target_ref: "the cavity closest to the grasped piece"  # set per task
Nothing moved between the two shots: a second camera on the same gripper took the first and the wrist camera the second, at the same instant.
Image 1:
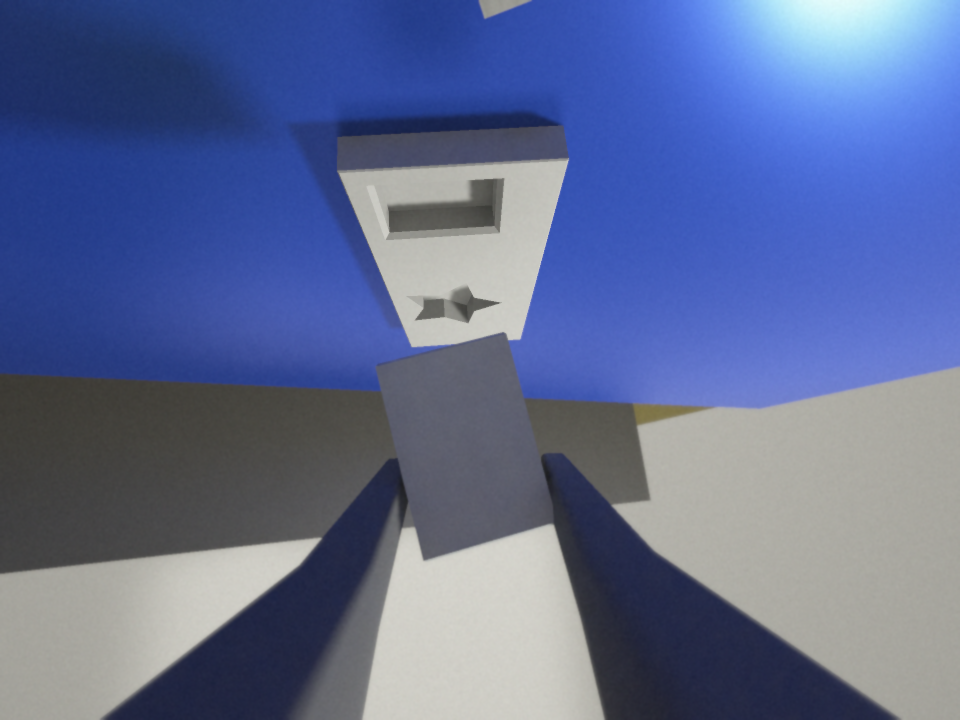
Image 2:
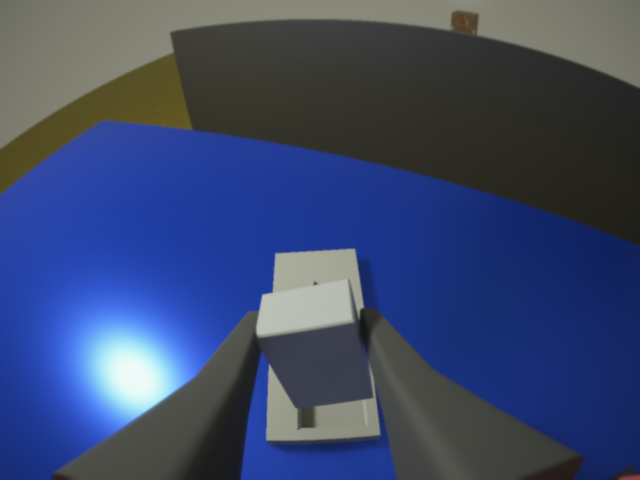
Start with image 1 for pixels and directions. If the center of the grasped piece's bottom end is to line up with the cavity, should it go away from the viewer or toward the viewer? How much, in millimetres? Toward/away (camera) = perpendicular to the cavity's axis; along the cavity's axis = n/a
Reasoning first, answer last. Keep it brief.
Image 1: leading end at (442, 352), cavity at (439, 211)
Image 2: leading end at (333, 383), cavity at (331, 406)
Let g be the gap along the axis, d the offset away from image 1's camera, and s the offset to the right in image 1
s ≈ -1.6 mm
In image 1 it looks 35.6 mm out along the axis: 0.81 g + 0.59 d = 35.6
In image 2 it looks 9.9 mm out along the axis: 0.3 g + 0.95 d + 0.05 s = 9.9
Solving: g = 47.1 mm, d = -4.4 mm
Answer: 4.4 mm away

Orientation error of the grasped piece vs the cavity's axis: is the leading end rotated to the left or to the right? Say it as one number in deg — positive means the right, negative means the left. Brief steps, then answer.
Leading end at (442, 352)
30 mm back along its center line: (471, 462)
If it were straight, that would be at (449, 466)
The difference has a component of 22.3 px to the right
At about 3.93 px/mm, that's 22.3 / 3.93 = 5.7 mm
Its back end leans asin(5.7 / 30) = 11° that way, so its leading end points to the left
Answer: -11

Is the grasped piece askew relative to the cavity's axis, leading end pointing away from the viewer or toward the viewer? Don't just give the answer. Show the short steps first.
If it were straight, the grasped piece would be seen about 71° from end-on
It's seen about 84° from end-on
Its back end leans 84 - 71 = 13° away from the viewer, so its leading end points toward the viewer
Answer: toward
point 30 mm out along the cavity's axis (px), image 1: (445, 300)
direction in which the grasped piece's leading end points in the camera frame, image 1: [-0.26, -0.96, 0.07]
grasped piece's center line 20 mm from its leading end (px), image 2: (322, 356)
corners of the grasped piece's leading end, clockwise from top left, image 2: (299, 370), (367, 359), (372, 397), (297, 407)
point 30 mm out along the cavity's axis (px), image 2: (330, 388)
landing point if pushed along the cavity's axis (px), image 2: (334, 413)
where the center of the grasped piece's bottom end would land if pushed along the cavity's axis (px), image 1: (433, 203)
